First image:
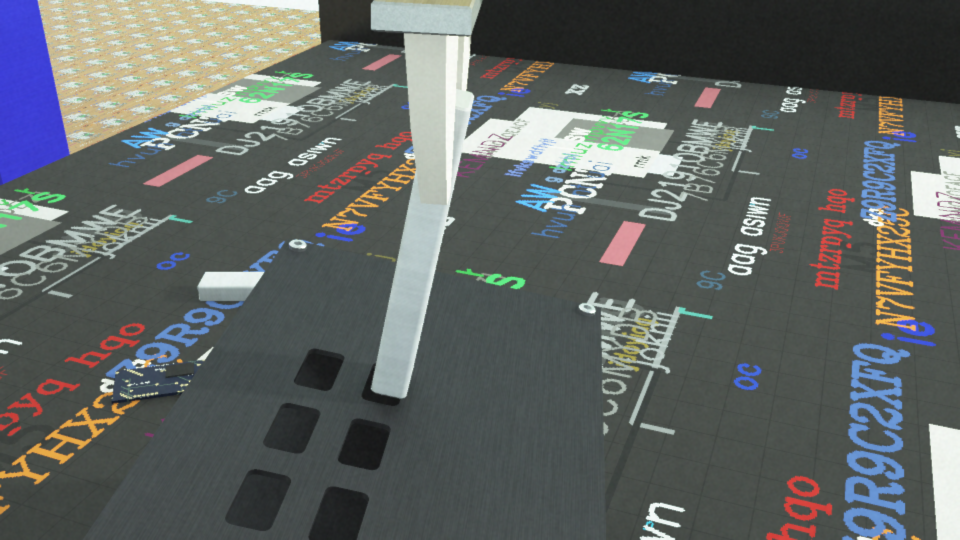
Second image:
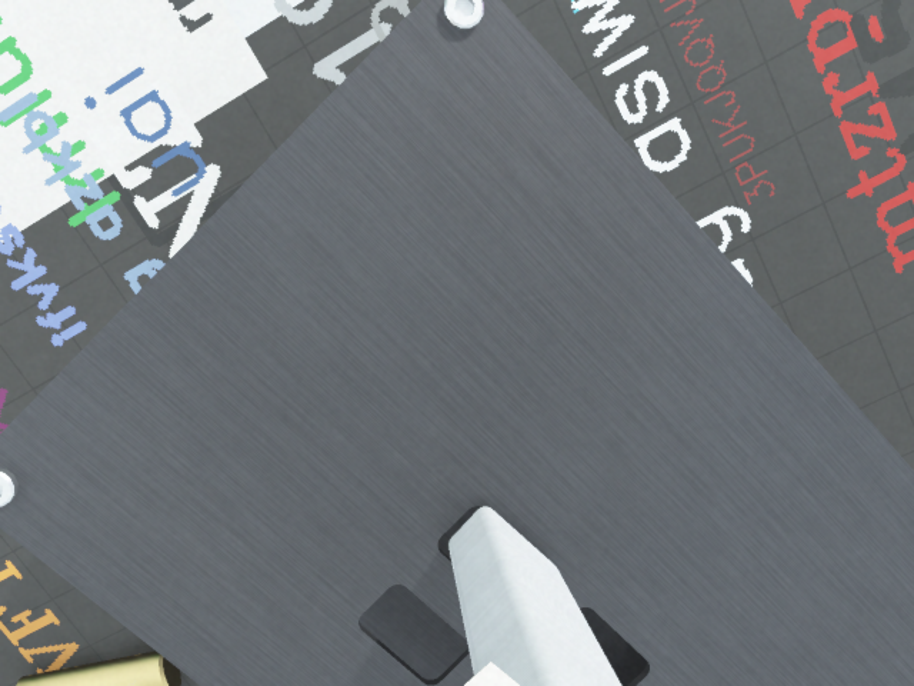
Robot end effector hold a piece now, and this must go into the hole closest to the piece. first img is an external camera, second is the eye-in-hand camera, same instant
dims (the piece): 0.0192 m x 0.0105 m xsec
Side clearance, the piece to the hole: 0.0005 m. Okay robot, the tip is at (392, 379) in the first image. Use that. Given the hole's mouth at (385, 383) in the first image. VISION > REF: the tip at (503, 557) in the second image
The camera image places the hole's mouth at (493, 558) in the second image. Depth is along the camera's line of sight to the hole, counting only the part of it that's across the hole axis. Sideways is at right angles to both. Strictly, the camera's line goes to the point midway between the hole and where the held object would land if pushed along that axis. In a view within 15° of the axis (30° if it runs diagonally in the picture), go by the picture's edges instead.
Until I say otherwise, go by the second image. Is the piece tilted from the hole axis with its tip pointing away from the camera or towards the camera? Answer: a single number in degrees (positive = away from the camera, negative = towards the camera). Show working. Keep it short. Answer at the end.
Tip at (503, 557)
30 mm back along its center line: (533, 636)
If it were straight, that would be at (539, 649)
The difference has a component of 13.9 px towards the camera
At about 6.44 px/mm, that's 13.9 / 6.44 = 2.2 mm
Its back end leans asin(2.2 / 30) = 4° that way, so its tip points away from the camera
Answer: 4
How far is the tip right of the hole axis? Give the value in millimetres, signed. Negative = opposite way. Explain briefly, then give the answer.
Tip at (503, 557), hole at (493, 558)
Gap along the axis ≈ 2.0 mm
Pushed straight in, it lands at (501, 552)
Its miss has a component of 9.5 px right
Scale that way ≈ 5.52 px/mm
Offset = 9.5 / 5.52 = 1.7 mm
Answer: 1.7
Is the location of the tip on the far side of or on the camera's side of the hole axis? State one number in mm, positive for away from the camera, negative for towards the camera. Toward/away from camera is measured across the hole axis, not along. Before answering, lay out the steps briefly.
The second image: tip at (503, 557), hole at (493, 558)
The first image: tip at (392, 379), hole at (385, 383)
Let g be the gap along the axis, d the offset away from the second image's camera, and s the offset to the right in the second image
s ≈ 1.7 mm
In the second image it looks 0.3 mm out along the axis: 0.45 g + 0.9 d - 0.01 s = 0.3
In the first image it looks 1.4 mm out along the axis: 0.81 g - 0.51 d - 0.29 s = 1.4
Solving: g = 1.9 mm, d = -0.6 mm
Answer: -0.6
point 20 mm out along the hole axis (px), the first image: (395, 327)
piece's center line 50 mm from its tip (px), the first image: (424, 228)
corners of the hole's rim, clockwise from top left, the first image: (373, 361), (409, 369), (397, 407), (359, 398)
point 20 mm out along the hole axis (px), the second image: (514, 614)
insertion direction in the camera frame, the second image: [-0.11, -0.17, 0.98]
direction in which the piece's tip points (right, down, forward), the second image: [-0.08, -0.11, 0.99]
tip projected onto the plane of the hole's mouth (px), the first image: (391, 385)
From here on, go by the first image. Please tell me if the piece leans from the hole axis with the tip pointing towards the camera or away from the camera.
towards
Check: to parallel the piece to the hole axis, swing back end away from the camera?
no
